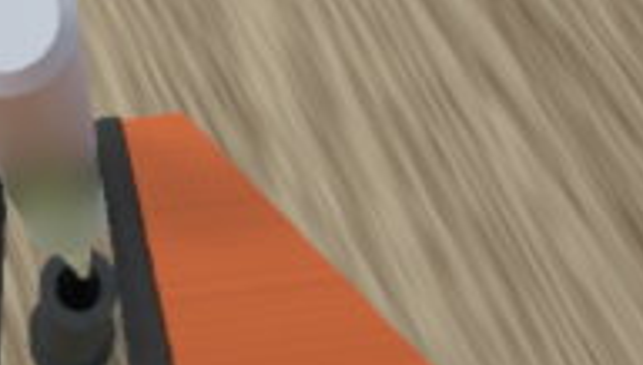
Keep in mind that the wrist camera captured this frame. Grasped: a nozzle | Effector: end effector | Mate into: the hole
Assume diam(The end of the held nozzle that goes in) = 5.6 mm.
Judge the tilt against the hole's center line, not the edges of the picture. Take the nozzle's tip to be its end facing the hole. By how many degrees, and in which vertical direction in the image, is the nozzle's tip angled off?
2° up
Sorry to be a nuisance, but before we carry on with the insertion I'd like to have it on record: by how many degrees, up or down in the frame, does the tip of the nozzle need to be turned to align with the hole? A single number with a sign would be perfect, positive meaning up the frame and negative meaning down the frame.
-2°
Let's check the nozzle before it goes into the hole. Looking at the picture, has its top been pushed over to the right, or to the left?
Left
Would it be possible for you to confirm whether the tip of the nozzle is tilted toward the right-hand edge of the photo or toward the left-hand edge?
It is tilted toward the right-hand edge.
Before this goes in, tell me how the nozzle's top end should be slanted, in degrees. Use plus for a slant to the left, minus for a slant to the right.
-4°
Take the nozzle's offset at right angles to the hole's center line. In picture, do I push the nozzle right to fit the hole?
No
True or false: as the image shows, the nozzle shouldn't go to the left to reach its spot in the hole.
False
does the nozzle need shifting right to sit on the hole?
no
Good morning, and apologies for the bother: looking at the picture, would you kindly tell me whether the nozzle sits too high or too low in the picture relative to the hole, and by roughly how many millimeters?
Too high, by 1.3 mm
